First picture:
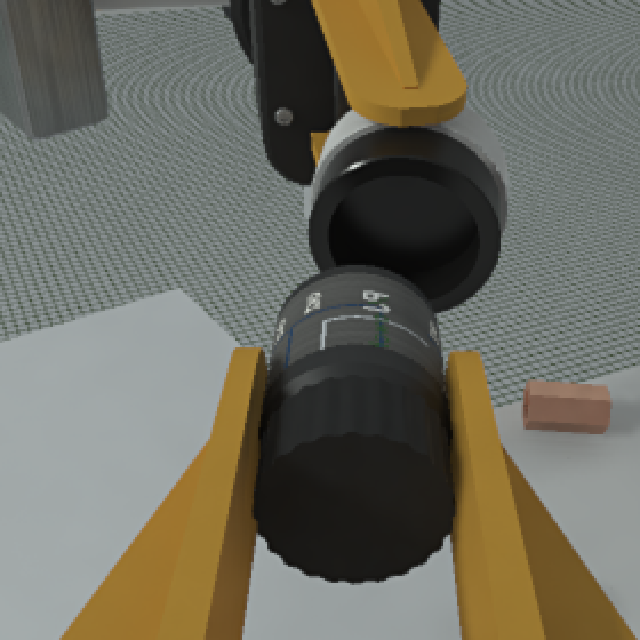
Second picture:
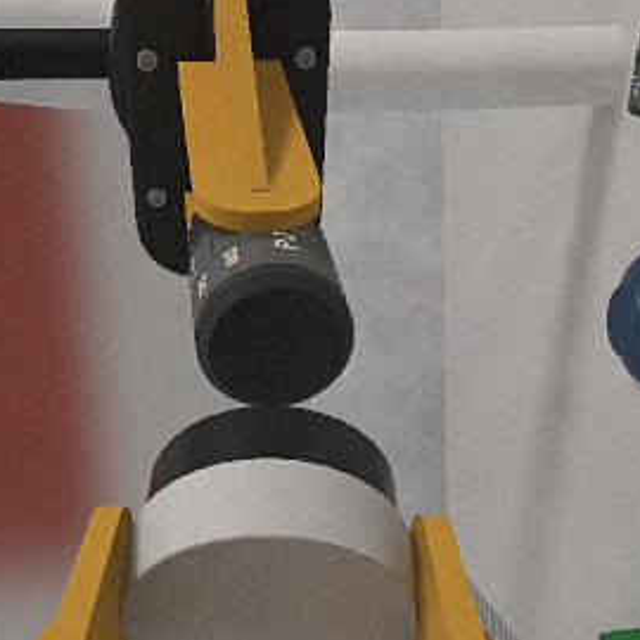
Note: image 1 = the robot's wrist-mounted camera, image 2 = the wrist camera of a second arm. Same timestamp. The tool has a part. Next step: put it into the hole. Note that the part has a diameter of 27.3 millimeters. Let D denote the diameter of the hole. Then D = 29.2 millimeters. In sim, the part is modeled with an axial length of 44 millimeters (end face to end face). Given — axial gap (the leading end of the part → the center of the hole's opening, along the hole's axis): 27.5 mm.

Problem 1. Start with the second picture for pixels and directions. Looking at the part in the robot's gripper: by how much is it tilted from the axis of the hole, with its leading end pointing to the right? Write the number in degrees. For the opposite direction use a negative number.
7
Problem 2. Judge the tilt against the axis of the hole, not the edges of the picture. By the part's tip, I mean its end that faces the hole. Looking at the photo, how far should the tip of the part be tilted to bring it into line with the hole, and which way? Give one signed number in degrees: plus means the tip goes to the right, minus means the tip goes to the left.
-7°
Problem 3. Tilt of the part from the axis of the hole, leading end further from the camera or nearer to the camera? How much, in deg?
Nearer, 7 degrees
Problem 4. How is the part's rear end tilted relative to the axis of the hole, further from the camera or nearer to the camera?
Further
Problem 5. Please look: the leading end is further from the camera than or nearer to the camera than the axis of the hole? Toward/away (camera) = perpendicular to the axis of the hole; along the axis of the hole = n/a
Nearer
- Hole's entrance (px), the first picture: (403, 242)
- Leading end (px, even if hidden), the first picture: (357, 331)
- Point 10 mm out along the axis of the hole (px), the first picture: (398, 272)
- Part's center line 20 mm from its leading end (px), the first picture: (356, 402)
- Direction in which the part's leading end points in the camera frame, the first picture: [0.00, -0.52, 0.86]
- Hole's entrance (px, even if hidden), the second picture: (272, 492)
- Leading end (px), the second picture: (277, 349)
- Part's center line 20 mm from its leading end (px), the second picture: (264, 290)
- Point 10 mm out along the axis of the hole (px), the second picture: (274, 446)
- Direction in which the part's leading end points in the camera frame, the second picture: [0.12, 0.65, -0.75]
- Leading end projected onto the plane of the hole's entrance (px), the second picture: (274, 468)
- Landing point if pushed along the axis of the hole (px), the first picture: (374, 241)
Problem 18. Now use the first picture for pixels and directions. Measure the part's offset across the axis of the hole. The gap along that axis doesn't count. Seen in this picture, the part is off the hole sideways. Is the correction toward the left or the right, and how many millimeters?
Toward the right, 5 mm
